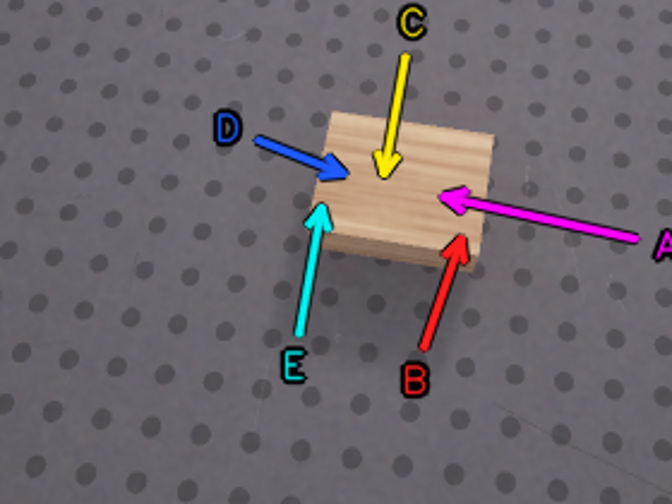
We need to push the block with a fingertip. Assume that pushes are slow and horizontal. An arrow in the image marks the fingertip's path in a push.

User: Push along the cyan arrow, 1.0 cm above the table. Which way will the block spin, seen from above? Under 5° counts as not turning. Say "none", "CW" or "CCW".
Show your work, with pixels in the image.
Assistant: The push goes from (299, 333) to (321, 207).
In the image, it goes mostly up.
The center of mass is at (402, 192).
The push's line passes left of the center of mass.
Pushing up, left of the center of mass, turns it clockwise.
Answer: CW
